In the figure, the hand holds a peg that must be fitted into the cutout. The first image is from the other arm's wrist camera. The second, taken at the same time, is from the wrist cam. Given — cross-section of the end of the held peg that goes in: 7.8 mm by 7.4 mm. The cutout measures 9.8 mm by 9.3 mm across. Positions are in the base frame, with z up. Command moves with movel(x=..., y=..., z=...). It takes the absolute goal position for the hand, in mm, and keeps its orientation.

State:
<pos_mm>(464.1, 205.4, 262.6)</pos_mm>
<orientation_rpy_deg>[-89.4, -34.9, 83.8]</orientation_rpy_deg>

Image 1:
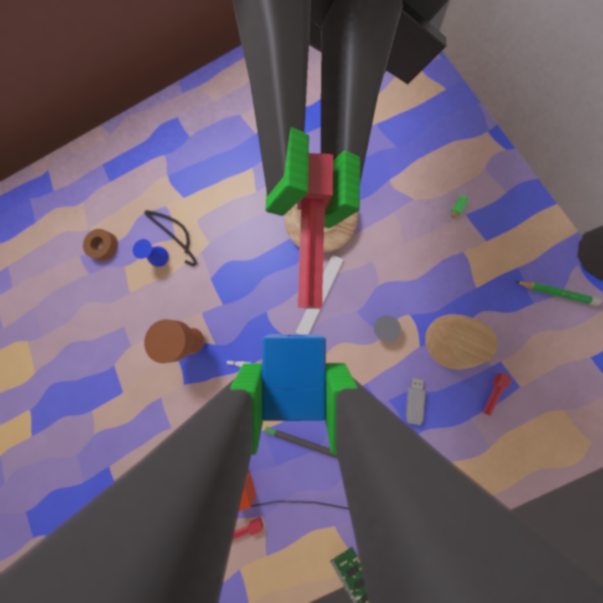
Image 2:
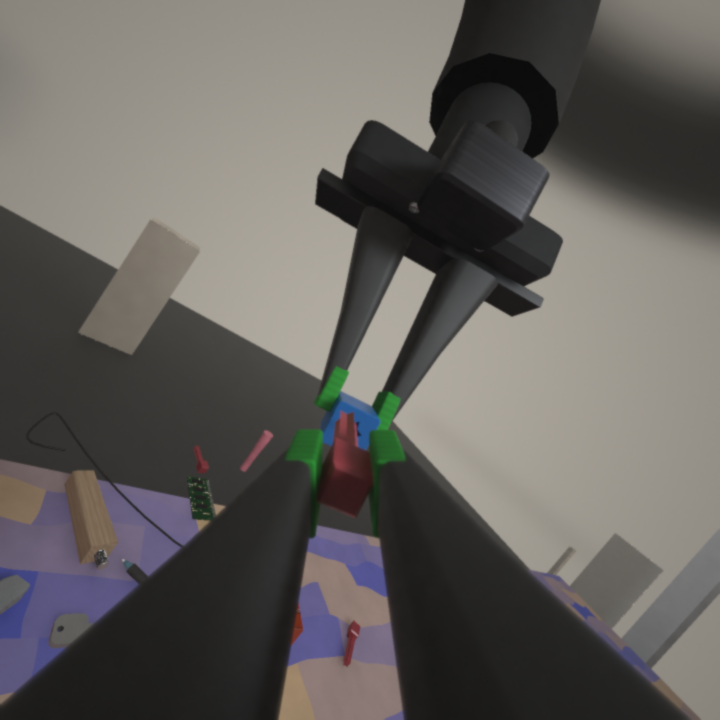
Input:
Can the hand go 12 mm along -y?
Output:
movel(x=464.1, y=193.4, z=262.6)
